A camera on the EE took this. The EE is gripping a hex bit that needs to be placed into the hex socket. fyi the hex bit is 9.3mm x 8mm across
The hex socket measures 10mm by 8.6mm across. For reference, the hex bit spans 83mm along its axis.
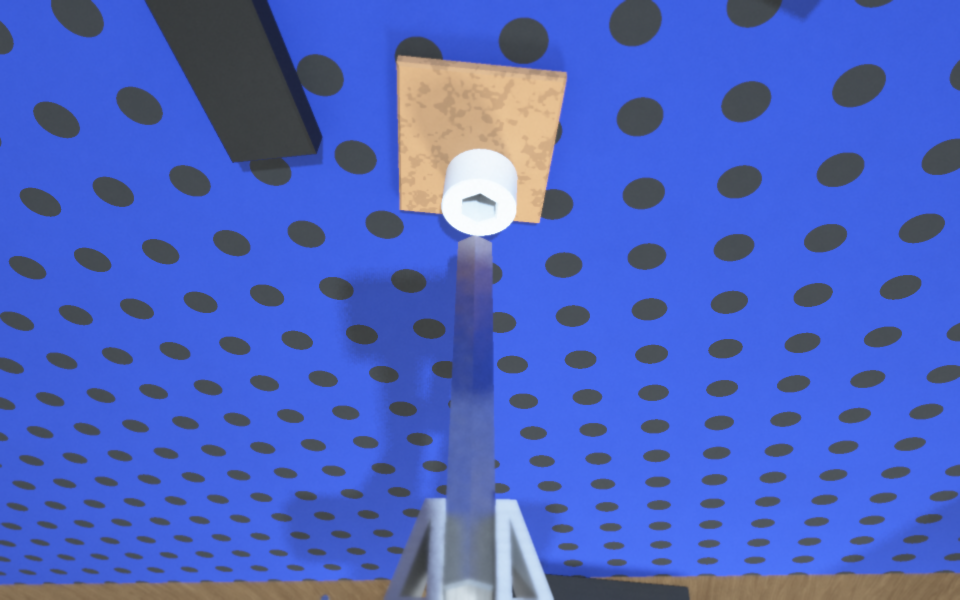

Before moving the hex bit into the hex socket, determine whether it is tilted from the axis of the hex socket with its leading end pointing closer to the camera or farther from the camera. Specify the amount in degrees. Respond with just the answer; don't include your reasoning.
Farther, 6.4 degrees

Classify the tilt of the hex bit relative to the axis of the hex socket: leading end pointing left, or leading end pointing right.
Left

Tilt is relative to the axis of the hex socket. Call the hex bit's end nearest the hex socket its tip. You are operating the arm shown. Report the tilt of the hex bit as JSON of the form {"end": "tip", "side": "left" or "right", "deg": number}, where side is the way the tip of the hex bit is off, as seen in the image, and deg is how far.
{"end": "tip", "side": "left", "deg": 2.7}

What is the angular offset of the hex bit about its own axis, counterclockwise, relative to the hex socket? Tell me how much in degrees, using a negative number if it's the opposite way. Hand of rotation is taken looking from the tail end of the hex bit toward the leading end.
3.4

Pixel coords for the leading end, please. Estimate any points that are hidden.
(474, 248)

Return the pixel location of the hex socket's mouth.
(478, 209)

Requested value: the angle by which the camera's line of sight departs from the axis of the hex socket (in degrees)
42.1 degrees

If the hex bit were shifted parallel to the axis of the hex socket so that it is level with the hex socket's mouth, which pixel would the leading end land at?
(478, 209)
